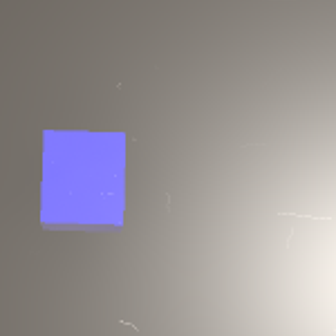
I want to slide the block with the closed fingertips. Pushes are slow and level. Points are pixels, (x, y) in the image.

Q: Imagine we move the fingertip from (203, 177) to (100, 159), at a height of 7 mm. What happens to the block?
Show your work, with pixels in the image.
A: In the image, it goes mostly left.
The center of mass is at (83, 182).
The push's line passes above the center of mass.
Pushing left, above the center of mass, turns it counterclockwise.
Answer: It slides, and turns counterclockwise by about 25° (seen from above).
